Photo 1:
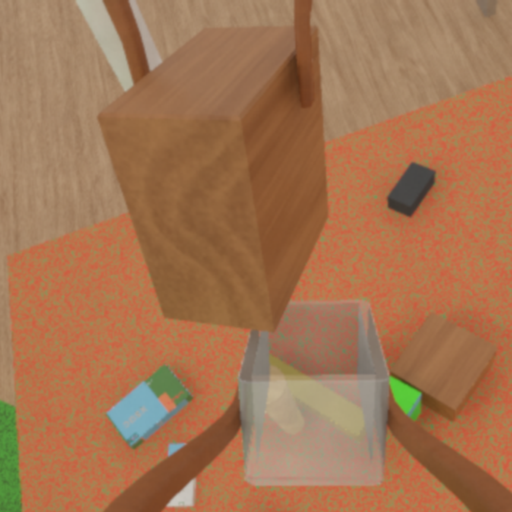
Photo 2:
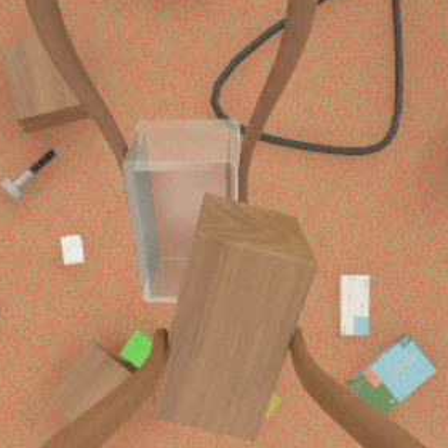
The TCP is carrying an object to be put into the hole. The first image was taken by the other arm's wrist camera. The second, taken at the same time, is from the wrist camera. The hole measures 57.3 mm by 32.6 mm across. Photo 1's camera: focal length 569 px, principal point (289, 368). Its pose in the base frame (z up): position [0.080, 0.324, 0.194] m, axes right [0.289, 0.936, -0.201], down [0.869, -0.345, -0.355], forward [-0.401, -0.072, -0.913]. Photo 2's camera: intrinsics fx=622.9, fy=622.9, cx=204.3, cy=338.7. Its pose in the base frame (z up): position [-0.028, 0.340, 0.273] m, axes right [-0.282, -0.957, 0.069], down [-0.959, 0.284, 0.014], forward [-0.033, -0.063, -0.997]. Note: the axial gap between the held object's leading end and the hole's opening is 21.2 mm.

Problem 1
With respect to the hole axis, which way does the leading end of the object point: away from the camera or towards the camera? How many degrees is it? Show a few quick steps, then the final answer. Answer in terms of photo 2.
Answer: Leading end at (228, 281)
50 mm back along its center line: (229, 337)
If it were straight, that would be at (219, 386)
The difference has a component of 41.6 px towards the camera
At about 2.39 px/mm, that's 41.6 / 2.39 = 17.4 mm
Its back end leans asin(17.4 / 50) = 20° that way, so its leading end points away from the camera
So: away, 20°
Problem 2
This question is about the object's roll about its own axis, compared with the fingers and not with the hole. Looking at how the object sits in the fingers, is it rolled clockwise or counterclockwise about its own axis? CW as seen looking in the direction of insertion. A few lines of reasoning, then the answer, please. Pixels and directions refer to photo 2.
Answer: Across its leading end, its midline runs from (186, 270) to (269, 291)
Square in the fingers, that would run from (185, 282) to (271, 280)
So it's rolled about 16° clockwise
So: clockwise
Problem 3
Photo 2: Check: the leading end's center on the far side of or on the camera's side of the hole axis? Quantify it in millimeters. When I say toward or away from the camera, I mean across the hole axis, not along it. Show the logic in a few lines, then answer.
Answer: Photo 2: leading end at (228, 281), hole at (184, 239)
Photo 1: leading end at (253, 264), hole at (313, 333)
Let g be the gap along the axis, d the offset away from photo 2's camera, and s the offset to the right in photo 2
s ≈ 17.8 mm
In photo 2 it looks 11.8 mm out along the axis: 0.58 g + 0.81 d - 0.05 s = 11.8
In photo 1 it looks 20.8 mm out along the axis: 0.93 g + 0.37 d + 0.06 s = 20.8
Solving: g = 21.0 mm, d = 0.7 mm
So: far side, 0.7 mm
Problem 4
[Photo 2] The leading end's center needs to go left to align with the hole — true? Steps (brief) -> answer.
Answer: Leading end at (228, 281), hole at (184, 239)
Gap along the axis ≈ 21.2 mm
Pushed straight in, it lands at (231, 246)
Its miss has a component of 47.0 px right
Scale that way ≈ 2.63 px/mm
Offset = 47.0 / 2.63 = 17.9 mm
So: yes
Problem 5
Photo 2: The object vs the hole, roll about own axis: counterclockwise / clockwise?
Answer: clockwise
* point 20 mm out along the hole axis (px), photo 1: (312, 270)
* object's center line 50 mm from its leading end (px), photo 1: (223, 89)
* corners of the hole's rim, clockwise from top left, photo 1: (266, 304), (359, 302), (375, 374), (251, 375)
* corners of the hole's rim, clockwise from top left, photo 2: (132, 170), (225, 170), (229, 297), (150, 296)
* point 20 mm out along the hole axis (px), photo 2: (178, 271)
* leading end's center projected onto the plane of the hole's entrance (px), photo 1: (257, 330)
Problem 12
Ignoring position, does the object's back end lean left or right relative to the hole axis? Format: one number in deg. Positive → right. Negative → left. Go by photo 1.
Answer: -5
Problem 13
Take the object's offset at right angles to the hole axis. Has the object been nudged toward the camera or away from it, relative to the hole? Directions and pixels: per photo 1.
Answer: Away from it
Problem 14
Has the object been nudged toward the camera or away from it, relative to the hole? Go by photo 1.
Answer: Away from it
